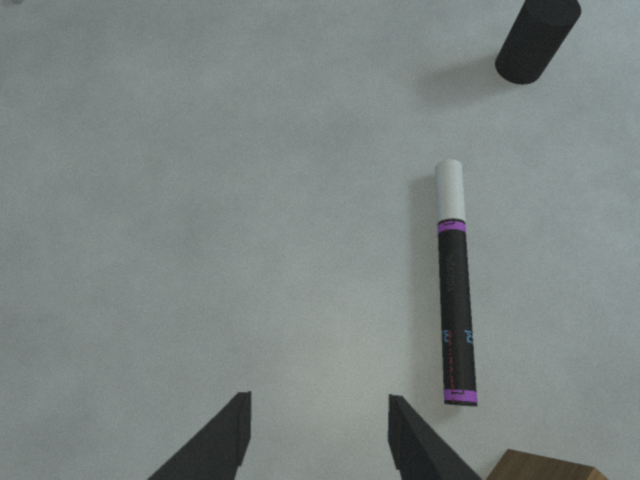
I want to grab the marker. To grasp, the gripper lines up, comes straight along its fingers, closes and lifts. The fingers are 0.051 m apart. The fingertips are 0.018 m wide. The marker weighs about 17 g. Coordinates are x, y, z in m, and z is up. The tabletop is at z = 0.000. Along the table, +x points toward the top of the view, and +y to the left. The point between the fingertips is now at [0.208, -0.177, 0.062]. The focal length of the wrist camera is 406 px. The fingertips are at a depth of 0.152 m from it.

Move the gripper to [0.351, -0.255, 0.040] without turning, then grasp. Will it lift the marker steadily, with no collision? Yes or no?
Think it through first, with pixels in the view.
Open fingertips: [413, 134] and [504, 136]
Their height above the table: 0.040 m
Way in: clear.
Between the pads: nothing. They close 0.049 m to the side of it.
Answer: No
